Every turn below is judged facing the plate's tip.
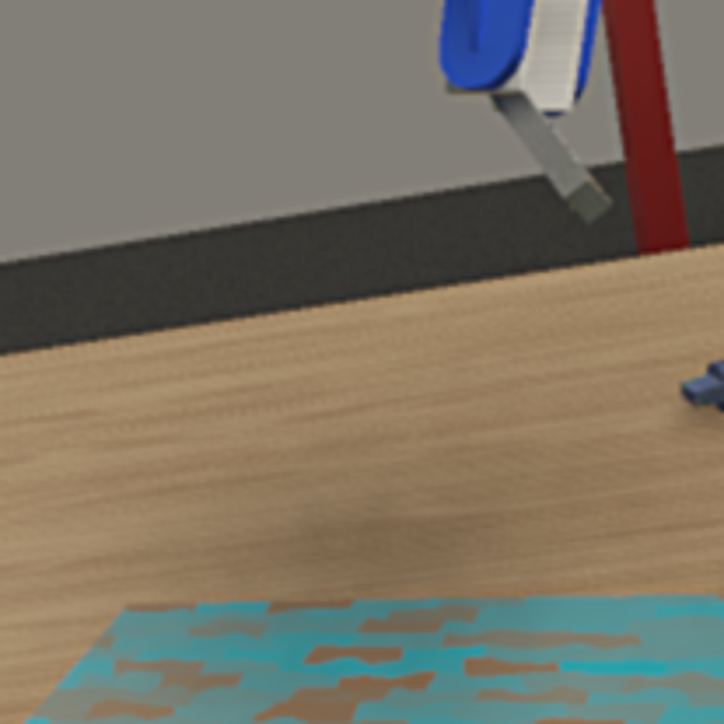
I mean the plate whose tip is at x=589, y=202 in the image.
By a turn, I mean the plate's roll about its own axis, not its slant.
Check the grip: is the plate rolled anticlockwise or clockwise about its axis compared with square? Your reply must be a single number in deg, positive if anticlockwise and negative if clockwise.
-15
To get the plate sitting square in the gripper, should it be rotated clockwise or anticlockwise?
Anticlockwise
